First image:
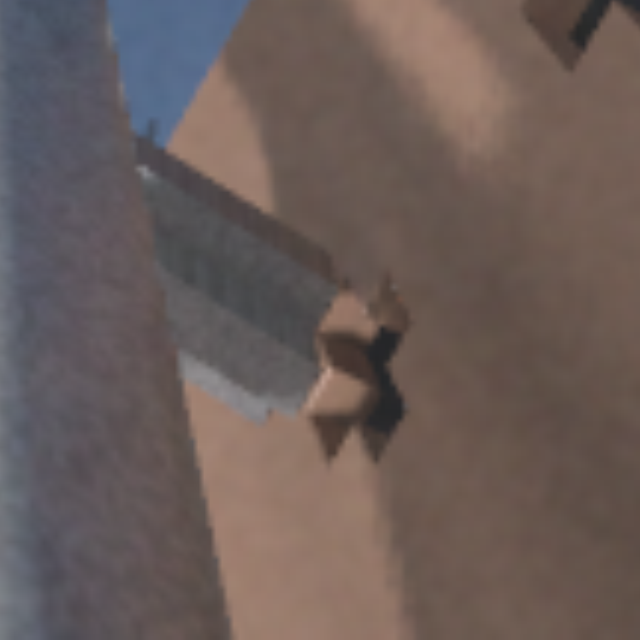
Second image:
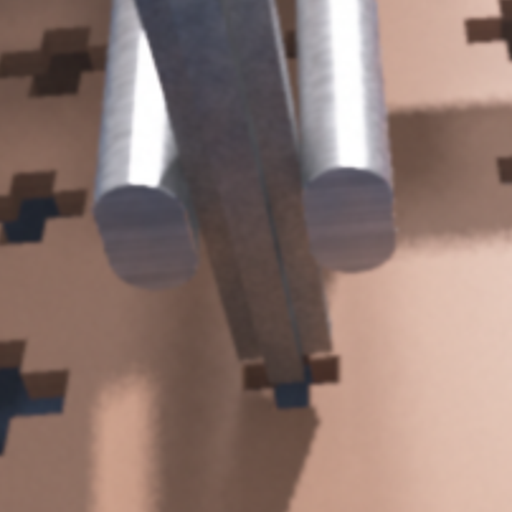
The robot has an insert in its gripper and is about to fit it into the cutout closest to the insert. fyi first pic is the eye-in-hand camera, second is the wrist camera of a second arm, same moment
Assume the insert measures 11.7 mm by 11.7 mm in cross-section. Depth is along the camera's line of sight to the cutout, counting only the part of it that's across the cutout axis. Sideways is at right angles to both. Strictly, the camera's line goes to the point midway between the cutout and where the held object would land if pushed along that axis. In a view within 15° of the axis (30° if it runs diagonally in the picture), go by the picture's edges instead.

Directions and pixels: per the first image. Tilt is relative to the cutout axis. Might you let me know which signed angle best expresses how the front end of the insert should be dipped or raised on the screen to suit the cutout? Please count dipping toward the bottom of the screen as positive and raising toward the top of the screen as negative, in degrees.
-7°
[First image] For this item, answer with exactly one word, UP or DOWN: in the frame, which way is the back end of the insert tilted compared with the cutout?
UP
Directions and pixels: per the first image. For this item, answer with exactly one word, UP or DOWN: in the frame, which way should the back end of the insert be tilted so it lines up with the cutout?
DOWN
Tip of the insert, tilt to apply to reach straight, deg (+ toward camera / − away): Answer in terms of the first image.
-12°
